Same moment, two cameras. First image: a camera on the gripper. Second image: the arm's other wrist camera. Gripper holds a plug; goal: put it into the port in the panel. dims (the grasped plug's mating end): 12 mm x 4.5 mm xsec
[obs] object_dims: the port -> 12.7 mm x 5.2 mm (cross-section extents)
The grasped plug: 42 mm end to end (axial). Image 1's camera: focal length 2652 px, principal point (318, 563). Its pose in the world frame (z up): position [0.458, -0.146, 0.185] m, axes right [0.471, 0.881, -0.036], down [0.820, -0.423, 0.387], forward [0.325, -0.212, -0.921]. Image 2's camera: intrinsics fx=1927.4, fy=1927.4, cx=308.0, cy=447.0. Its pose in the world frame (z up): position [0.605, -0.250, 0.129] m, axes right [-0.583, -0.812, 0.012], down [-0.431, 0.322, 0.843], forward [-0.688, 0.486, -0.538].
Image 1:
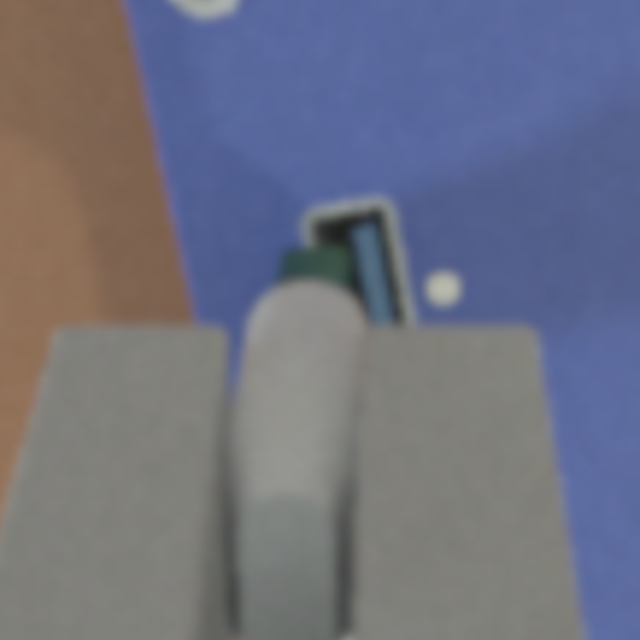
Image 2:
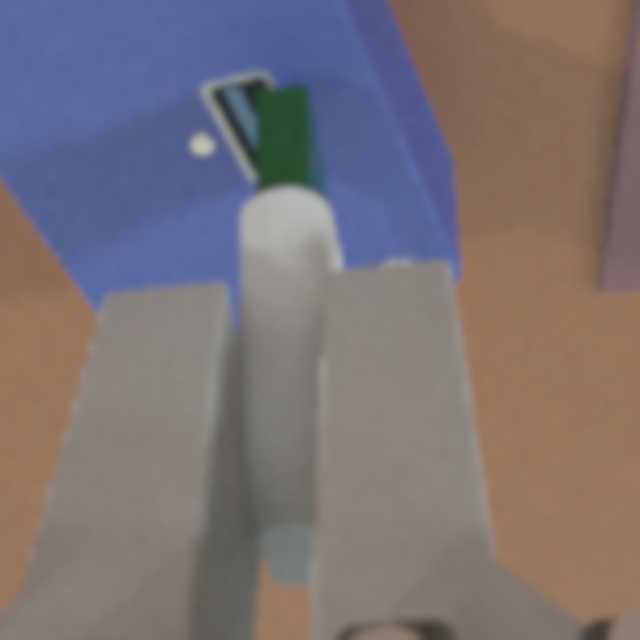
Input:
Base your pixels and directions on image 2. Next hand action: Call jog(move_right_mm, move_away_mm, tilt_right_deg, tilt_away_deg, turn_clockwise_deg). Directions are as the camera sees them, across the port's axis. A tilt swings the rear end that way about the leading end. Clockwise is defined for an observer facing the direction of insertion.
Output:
jog(-2.8, 2.0, 0, 0, -10)
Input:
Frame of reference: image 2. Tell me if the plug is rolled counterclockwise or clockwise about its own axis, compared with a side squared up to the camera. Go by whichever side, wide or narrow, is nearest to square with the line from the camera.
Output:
Counterclockwise
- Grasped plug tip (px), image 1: (316, 334)
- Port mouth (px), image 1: (363, 301)
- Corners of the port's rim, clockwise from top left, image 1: (308, 217), (384, 204), (418, 383), (343, 396)
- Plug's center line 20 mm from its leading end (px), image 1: (304, 438)
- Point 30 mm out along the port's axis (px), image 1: (352, 458)
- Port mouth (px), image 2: (259, 129)
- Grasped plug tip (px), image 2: (292, 132)
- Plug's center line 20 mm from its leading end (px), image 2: (293, 320)
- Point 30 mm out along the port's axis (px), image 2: (259, 414)
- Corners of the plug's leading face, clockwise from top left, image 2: (254, 87), (308, 81), (327, 175), (277, 180)
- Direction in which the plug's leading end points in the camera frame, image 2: [-0.01, -0.84, 0.54]
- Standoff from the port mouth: 2 mm
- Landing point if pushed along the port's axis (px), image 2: (291, 113)
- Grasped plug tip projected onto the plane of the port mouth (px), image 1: (317, 324)
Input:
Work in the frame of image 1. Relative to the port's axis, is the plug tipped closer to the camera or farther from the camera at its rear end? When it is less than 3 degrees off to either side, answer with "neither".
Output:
neither
